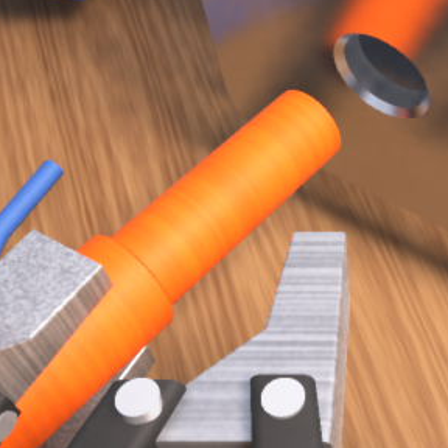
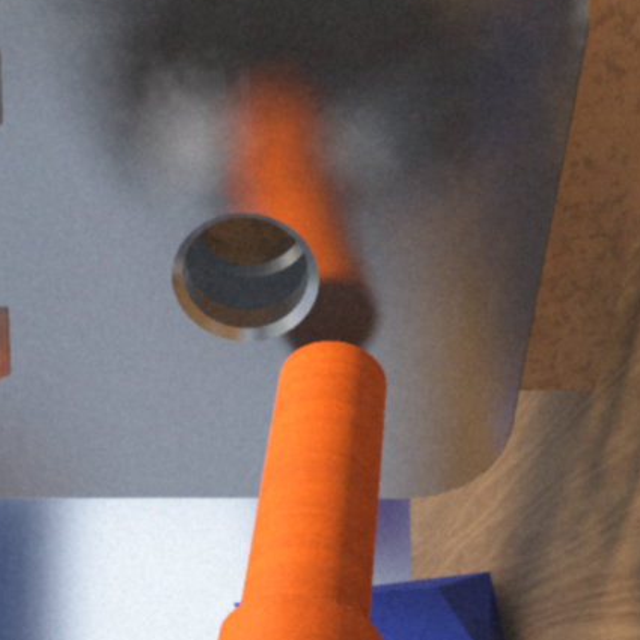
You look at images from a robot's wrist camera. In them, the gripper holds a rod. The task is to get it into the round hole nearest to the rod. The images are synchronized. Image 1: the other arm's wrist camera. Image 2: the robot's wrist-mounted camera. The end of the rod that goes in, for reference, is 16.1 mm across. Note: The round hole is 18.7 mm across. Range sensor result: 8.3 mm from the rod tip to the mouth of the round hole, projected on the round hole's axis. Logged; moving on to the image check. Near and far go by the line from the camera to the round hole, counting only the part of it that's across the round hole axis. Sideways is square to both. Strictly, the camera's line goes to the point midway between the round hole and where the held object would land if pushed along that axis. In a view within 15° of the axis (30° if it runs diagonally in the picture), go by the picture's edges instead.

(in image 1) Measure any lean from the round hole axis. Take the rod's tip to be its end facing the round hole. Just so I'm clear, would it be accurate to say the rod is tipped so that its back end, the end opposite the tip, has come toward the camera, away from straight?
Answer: Yes
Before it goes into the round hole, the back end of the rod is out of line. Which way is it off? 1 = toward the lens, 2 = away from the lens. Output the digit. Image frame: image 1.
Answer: 1
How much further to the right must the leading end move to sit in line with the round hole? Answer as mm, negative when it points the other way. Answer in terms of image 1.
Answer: 5.1
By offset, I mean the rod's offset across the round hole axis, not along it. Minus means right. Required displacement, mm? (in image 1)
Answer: -5.1 mm
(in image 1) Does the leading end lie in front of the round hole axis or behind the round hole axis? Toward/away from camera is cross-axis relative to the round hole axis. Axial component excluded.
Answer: behind
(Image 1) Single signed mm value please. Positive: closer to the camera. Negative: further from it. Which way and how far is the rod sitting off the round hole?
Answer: -17.4
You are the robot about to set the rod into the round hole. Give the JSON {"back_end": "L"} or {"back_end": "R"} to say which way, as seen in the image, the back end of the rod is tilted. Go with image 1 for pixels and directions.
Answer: {"back_end": "L"}
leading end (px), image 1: (309, 123)
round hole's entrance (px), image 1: (380, 77)
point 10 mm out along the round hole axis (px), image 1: (352, 112)
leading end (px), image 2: (332, 383)
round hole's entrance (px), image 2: (245, 280)
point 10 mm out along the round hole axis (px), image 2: (243, 318)
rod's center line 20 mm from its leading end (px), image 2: (321, 480)
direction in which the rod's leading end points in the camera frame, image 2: [0.11, -0.75, 0.65]
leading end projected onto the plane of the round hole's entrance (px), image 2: (331, 351)
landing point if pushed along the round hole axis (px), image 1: (332, 95)
